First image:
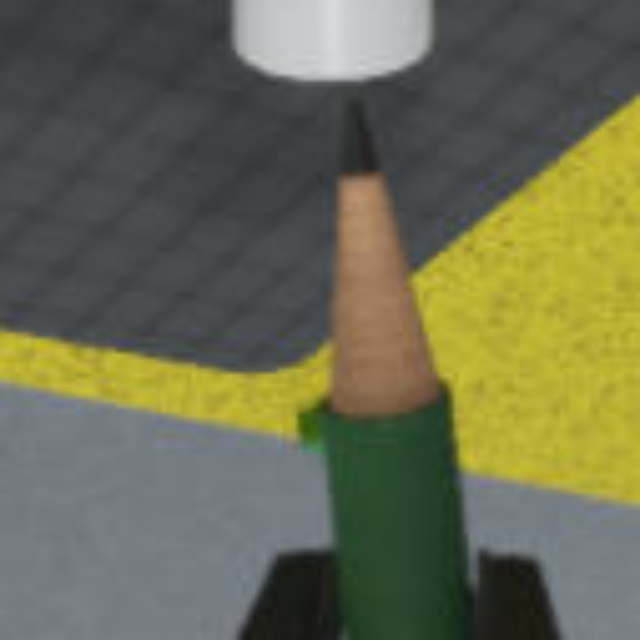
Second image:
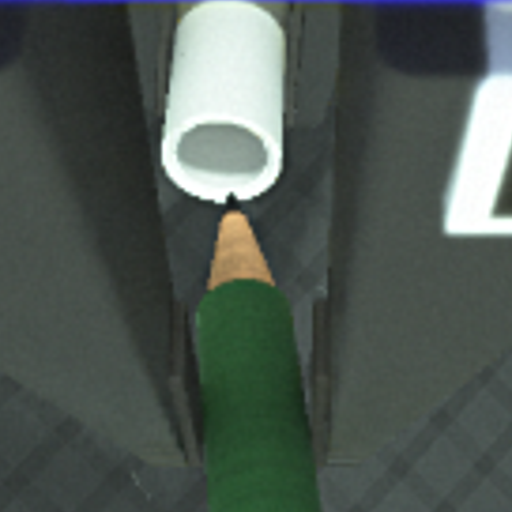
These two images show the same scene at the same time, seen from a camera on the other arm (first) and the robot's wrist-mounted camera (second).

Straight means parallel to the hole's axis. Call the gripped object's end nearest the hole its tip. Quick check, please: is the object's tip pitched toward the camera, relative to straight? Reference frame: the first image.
No
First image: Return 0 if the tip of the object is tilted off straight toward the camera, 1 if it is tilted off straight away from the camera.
1
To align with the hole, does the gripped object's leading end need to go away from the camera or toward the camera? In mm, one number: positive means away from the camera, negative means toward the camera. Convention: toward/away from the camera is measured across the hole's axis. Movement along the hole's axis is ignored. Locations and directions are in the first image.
-1.1
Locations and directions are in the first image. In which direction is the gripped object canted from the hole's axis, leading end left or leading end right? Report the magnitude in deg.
left, 6°
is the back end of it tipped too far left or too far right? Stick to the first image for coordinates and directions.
right
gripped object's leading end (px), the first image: (353, 99)
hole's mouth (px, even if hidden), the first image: (332, 44)
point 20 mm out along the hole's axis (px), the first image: (334, 204)
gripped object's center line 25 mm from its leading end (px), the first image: (376, 310)
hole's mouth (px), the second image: (221, 161)
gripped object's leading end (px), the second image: (231, 195)
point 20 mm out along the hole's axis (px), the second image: (214, 243)
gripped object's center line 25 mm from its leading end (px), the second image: (240, 278)
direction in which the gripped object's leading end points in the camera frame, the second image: [-0.11, -0.71, 0.70]
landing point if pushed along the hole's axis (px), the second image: (233, 166)
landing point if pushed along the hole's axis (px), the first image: (352, 41)
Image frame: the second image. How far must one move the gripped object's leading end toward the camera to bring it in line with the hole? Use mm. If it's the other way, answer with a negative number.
+1.1
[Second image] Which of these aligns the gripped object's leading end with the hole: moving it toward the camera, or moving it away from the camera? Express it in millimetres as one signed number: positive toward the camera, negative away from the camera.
+1.1
